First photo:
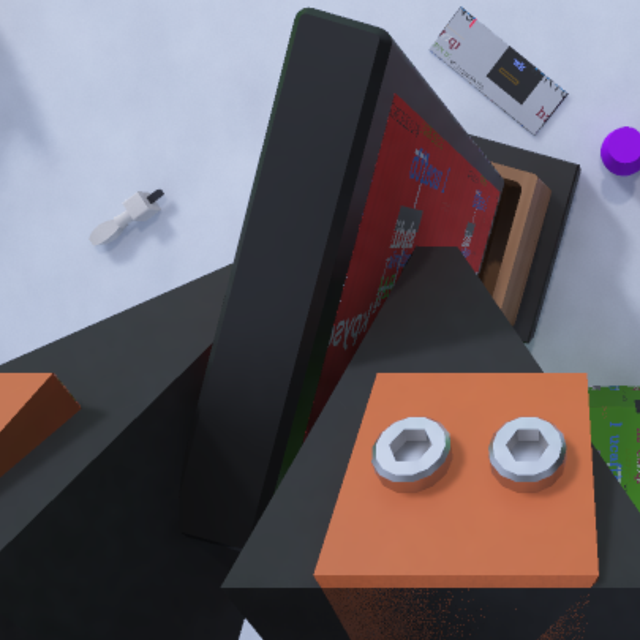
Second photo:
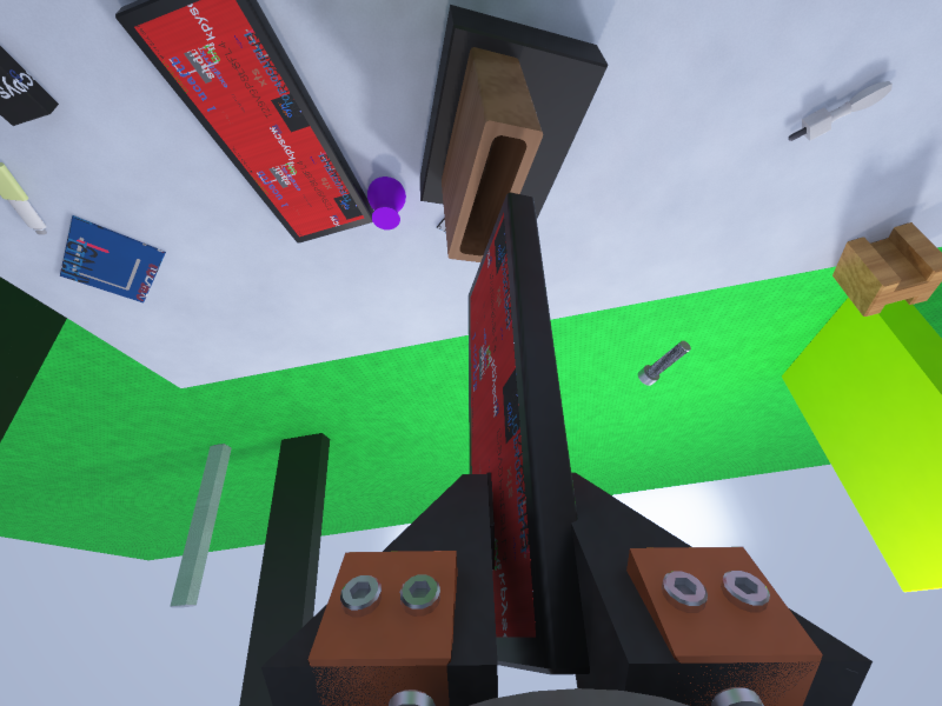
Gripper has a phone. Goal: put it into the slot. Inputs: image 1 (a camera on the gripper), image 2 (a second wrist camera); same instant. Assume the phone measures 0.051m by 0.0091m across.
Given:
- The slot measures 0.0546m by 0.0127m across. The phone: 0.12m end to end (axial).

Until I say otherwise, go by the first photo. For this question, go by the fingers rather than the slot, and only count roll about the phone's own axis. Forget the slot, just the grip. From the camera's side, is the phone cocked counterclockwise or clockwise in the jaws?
clockwise
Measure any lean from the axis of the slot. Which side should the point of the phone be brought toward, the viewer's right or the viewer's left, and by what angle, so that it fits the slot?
The viewer's right, 5°
